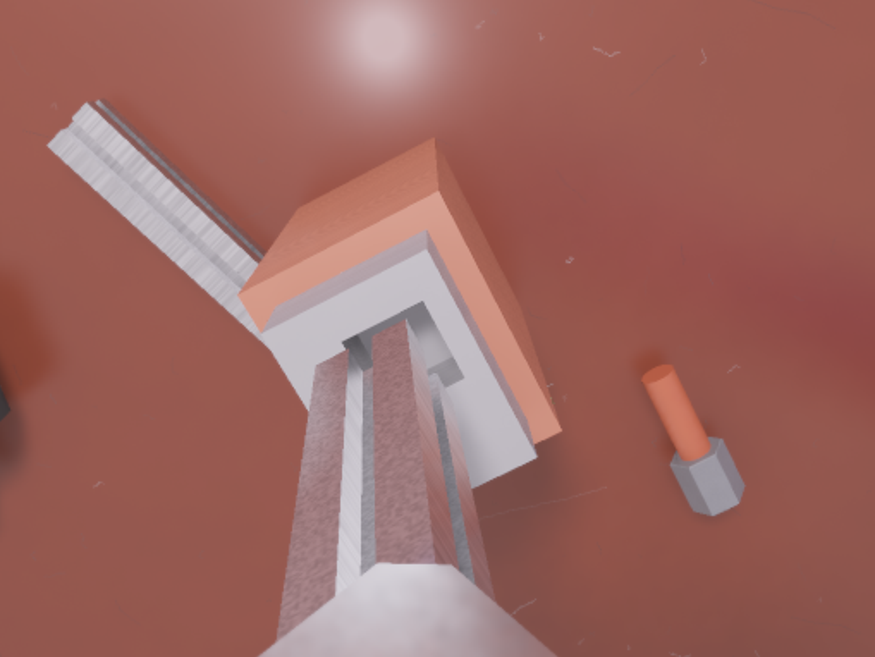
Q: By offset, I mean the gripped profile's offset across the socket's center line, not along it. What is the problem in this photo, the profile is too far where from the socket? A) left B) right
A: A

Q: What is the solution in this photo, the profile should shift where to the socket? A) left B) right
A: B

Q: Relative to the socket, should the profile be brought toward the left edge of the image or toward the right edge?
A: It should be brought toward the right edge.

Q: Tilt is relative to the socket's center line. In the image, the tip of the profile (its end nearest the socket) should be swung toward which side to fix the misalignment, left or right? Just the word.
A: right

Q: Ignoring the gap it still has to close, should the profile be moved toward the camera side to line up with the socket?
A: No

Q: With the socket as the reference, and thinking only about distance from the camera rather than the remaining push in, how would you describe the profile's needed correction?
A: Further from the camera

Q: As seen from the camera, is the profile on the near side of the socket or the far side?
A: near
